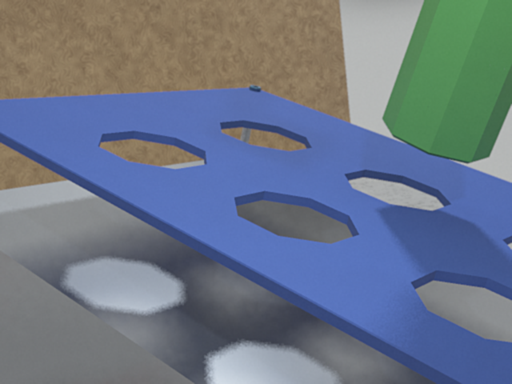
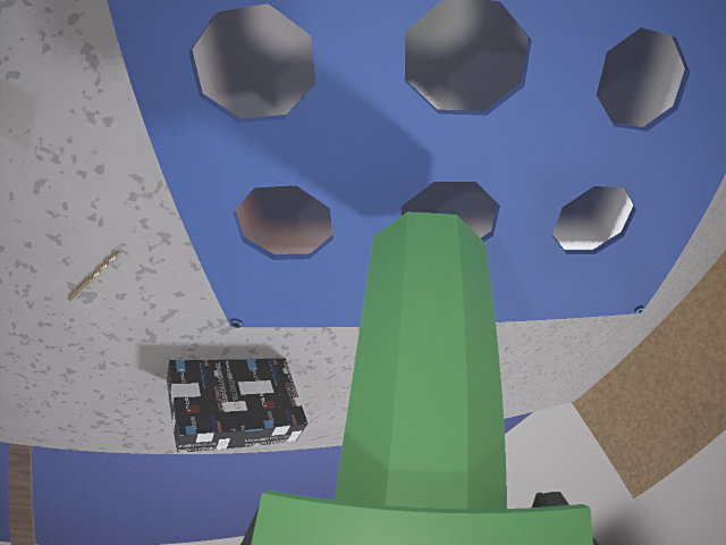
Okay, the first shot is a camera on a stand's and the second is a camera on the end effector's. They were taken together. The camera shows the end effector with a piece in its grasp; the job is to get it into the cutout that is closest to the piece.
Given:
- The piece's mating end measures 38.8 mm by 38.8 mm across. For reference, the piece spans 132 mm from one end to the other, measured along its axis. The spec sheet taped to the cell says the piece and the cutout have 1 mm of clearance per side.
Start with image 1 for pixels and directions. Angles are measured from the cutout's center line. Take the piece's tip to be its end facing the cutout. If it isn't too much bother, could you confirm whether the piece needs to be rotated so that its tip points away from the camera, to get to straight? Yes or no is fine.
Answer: No

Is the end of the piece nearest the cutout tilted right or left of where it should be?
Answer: left

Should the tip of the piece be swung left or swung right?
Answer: It should be swung right.

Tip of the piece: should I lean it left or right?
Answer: Right.

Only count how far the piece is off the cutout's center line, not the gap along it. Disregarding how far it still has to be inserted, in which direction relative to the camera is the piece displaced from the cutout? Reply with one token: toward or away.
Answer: toward

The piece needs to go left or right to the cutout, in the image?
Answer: Left

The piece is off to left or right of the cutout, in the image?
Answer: Right
